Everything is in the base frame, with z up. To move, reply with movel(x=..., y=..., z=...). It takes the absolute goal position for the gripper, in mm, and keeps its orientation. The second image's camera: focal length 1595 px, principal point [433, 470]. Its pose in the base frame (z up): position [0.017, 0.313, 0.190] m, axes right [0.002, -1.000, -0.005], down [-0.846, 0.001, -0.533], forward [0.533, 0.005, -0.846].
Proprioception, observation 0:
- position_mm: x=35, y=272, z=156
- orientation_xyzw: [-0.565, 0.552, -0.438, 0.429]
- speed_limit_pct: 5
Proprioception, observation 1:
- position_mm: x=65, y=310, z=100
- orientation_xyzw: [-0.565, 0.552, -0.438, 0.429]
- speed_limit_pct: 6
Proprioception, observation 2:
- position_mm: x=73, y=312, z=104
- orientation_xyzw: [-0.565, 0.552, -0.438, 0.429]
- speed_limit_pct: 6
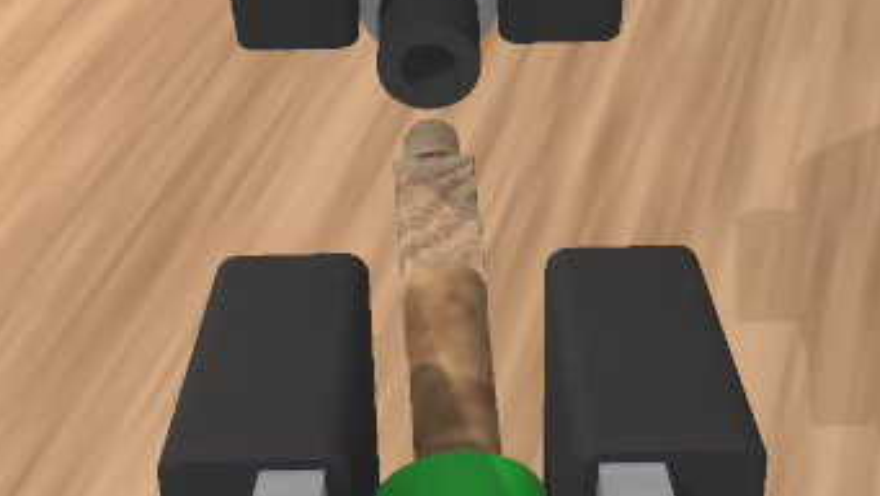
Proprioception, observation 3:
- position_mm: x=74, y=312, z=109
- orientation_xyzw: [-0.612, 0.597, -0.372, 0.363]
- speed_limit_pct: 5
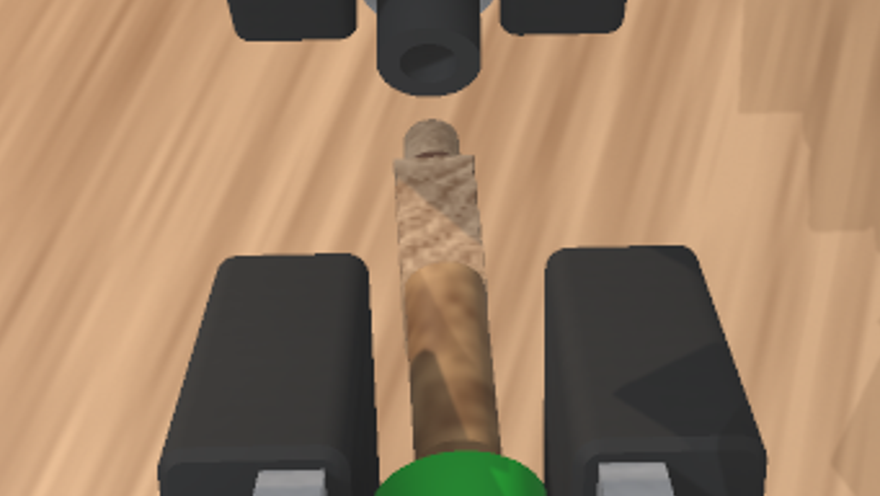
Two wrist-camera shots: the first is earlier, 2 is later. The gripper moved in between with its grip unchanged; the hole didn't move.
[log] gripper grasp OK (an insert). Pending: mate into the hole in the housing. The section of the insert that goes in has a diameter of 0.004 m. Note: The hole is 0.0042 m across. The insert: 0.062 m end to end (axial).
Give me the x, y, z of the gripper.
x=74, y=312, z=109

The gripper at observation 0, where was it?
x=35, y=272, z=156

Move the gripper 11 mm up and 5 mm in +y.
movel(x=74, y=317, z=120)
